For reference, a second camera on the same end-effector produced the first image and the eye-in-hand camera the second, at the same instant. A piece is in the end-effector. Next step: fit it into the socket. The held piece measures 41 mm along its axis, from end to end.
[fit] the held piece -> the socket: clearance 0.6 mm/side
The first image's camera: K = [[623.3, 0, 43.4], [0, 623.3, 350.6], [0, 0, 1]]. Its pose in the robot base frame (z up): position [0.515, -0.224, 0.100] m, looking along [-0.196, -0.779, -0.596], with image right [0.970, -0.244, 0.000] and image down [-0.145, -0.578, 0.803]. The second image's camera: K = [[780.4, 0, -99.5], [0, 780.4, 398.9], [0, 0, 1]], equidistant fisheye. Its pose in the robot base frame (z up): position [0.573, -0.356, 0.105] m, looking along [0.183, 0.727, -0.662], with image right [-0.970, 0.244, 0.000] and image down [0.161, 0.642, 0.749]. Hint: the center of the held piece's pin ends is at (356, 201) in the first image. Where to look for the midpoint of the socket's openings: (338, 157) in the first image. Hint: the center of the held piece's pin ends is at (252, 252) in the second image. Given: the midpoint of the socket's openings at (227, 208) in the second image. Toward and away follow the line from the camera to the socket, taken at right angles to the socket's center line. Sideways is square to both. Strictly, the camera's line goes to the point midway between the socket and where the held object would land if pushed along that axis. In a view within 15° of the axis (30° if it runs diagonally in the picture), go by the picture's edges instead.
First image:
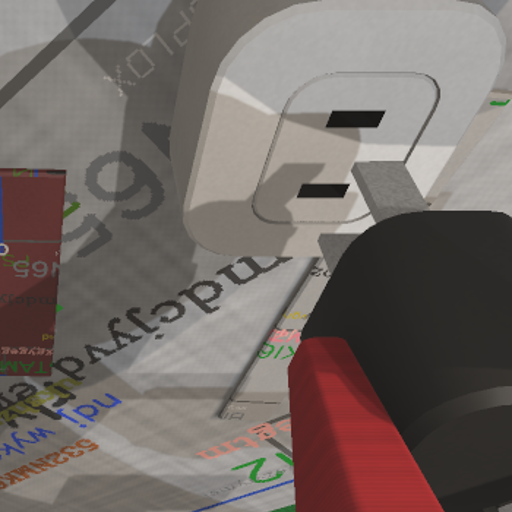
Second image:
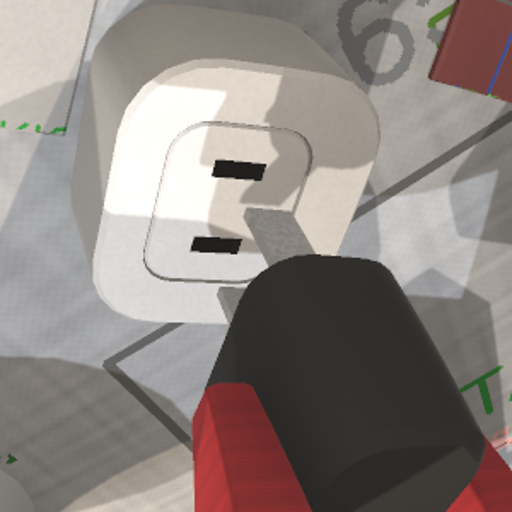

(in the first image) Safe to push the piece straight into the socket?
Yes. It's lined up and straight, so guide it straight in.
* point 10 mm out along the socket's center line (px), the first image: (358, 200)
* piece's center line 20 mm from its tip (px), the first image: (406, 309)
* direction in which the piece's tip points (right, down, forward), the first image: [-0.01, -0.80, 0.60]
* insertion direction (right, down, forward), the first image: [0.00, -0.80, 0.60]
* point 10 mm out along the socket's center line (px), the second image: (251, 254)
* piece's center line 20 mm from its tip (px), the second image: (305, 365)
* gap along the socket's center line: 10 mm
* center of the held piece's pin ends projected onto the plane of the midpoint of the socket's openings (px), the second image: (228, 207)
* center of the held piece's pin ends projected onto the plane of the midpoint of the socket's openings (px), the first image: (336, 158)
